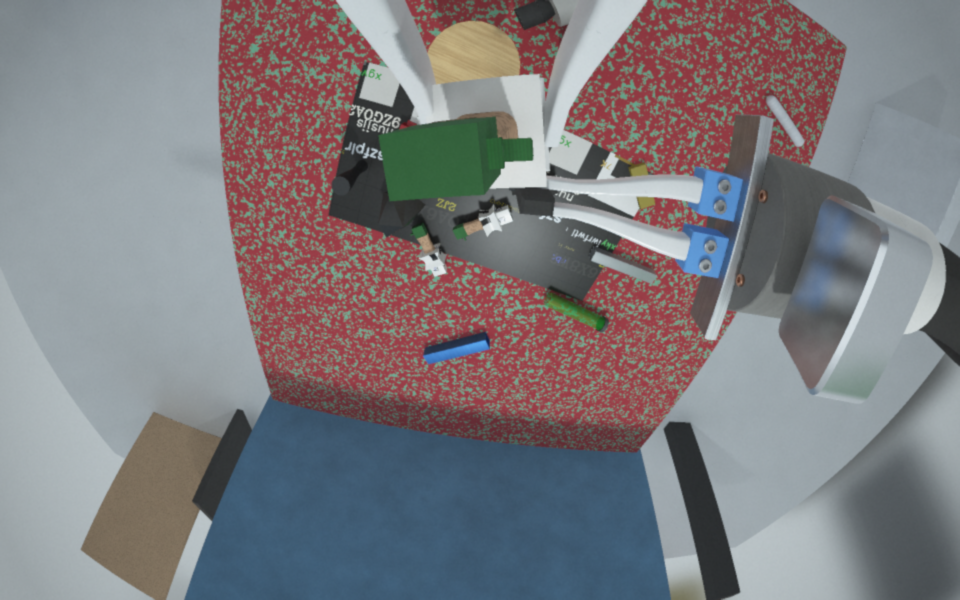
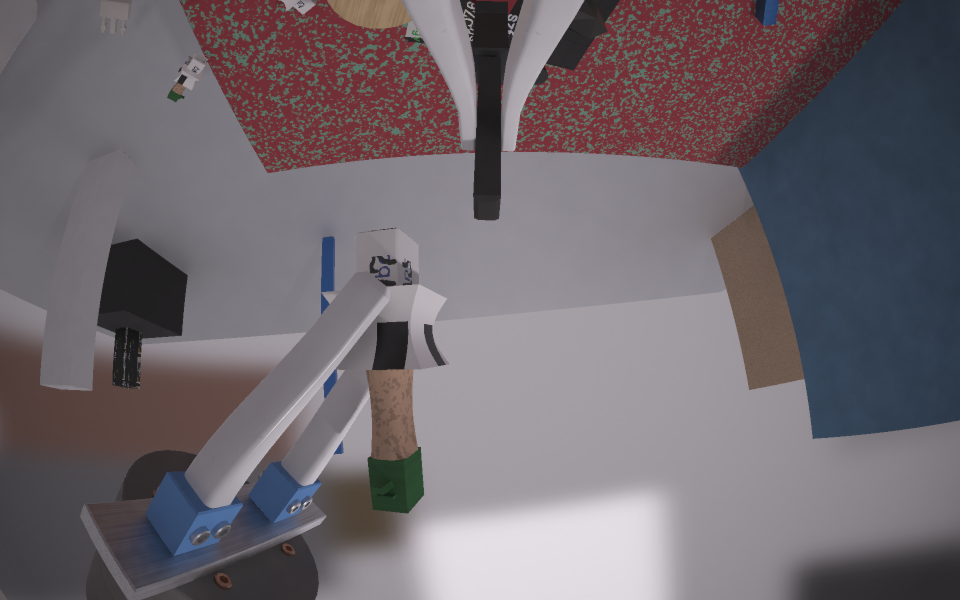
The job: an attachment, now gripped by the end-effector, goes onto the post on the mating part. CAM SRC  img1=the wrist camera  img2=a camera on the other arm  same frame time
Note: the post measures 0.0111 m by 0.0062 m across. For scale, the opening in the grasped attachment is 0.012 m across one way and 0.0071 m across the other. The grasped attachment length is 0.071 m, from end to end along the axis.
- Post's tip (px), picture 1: (537, 207)
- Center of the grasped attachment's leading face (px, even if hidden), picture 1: (506, 123)
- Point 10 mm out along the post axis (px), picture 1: (540, 214)
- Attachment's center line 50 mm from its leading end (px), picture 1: (467, 143)
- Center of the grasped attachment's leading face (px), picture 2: (388, 238)
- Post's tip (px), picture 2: (486, 211)
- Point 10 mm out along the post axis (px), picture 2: (485, 250)
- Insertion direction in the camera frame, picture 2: [0.03, -0.96, 0.28]
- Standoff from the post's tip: 1.7 mm
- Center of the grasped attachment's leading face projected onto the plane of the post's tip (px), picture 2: (389, 233)
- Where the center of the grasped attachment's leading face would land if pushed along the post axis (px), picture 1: (506, 123)

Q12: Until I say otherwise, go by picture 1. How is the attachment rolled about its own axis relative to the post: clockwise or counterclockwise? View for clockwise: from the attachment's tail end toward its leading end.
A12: Counterclockwise

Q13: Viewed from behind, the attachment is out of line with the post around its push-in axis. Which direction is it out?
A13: Counterclockwise

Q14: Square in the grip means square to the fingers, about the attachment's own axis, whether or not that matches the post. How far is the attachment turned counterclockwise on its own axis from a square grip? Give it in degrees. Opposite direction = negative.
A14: +5

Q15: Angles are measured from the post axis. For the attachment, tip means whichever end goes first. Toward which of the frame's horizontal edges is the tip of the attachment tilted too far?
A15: Toward the top edge

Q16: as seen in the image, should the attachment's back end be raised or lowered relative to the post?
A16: it should be raised.

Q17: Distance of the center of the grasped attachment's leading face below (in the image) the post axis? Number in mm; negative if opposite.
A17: -26.8

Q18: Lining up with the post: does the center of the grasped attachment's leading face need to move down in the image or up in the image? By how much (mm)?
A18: Down, 26.8 mm

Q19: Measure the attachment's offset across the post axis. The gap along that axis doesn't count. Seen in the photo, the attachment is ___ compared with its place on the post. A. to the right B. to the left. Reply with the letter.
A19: B

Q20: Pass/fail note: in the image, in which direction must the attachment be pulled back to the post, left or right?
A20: Right

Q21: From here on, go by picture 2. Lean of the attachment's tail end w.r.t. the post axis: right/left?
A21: Right

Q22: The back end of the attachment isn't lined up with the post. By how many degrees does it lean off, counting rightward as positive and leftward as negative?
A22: +5°

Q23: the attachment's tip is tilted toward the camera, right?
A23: yes

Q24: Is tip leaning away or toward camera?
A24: toward
